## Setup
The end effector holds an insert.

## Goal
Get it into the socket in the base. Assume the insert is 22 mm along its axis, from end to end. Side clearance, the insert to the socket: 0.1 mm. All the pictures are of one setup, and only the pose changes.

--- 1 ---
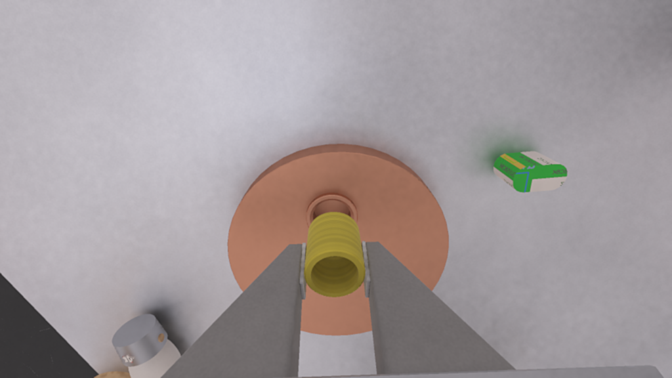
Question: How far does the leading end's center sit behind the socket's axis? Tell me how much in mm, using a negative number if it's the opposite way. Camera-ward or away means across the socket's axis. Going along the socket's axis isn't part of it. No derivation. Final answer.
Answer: -15
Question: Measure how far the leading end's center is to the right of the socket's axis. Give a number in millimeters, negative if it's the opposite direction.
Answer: 1
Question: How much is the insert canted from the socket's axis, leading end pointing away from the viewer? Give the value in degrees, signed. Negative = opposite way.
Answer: -1
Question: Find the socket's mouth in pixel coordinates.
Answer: (331, 218)
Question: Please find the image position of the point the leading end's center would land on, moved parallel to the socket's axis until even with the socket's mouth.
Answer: (332, 191)

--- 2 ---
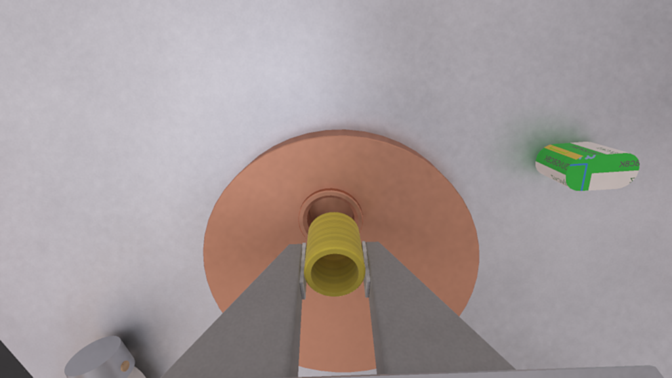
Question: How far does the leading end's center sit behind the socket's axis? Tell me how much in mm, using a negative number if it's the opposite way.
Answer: 1
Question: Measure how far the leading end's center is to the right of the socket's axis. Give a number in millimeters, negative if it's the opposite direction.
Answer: 2
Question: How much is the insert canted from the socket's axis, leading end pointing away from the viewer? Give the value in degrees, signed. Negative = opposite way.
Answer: -3
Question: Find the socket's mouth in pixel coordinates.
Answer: (330, 221)
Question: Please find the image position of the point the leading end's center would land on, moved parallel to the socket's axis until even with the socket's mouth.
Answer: (334, 223)

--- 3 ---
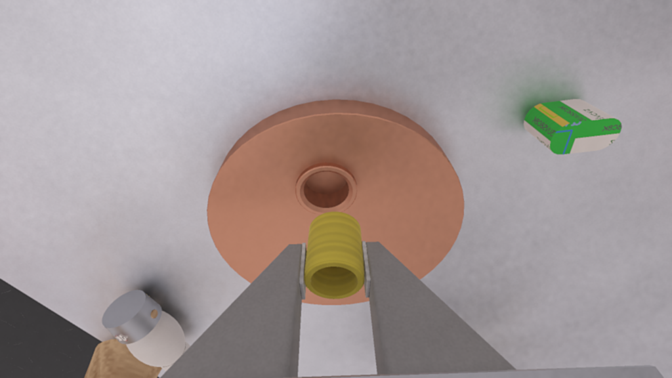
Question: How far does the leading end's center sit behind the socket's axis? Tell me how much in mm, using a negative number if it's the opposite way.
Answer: 2
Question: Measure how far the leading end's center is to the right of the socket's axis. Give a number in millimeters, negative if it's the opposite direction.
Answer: 3
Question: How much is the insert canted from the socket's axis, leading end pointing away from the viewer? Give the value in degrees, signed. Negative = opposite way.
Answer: 0
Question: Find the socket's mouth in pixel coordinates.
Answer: (326, 192)
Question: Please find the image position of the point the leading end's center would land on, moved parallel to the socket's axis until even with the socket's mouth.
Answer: (333, 195)
